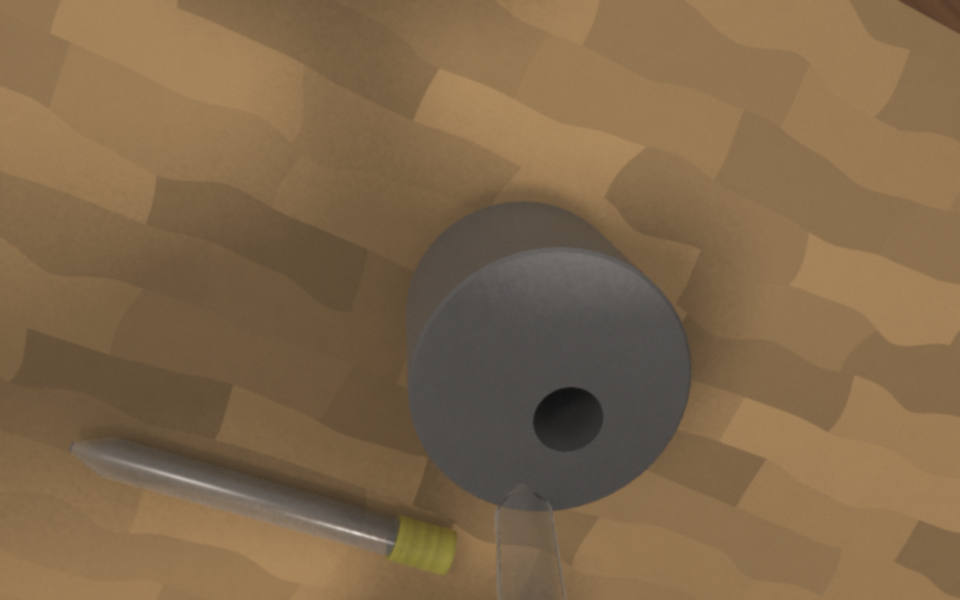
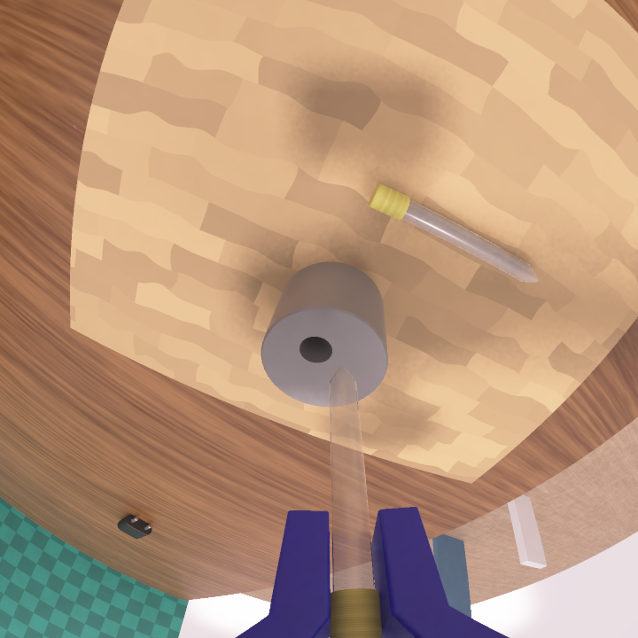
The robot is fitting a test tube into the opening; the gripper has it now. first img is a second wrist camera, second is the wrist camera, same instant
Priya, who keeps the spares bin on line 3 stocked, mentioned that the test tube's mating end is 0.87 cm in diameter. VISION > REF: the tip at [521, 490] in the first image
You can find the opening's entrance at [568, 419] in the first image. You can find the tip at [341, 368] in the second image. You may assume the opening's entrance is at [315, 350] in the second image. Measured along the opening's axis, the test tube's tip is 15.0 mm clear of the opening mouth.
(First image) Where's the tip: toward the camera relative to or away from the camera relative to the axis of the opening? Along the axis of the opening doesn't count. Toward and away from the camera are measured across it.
away
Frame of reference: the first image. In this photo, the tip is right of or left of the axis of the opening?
left
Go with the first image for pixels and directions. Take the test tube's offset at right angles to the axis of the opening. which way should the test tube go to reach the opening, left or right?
right
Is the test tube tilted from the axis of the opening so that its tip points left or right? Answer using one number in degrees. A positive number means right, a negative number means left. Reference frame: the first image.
4.8
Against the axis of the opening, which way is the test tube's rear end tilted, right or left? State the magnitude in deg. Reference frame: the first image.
4.8° left
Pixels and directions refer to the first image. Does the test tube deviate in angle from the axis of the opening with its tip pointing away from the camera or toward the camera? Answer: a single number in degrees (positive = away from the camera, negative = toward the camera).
3.3
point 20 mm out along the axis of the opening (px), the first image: [594, 478]
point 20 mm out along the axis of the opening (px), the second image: [309, 385]
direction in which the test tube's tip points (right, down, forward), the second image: [0.00, -0.55, 0.83]
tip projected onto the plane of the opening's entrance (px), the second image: [343, 342]
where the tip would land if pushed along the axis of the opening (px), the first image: [508, 445]
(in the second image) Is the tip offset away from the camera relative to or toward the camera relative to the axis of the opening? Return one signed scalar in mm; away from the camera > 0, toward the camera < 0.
-5.4
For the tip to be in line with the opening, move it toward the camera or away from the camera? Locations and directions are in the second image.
away
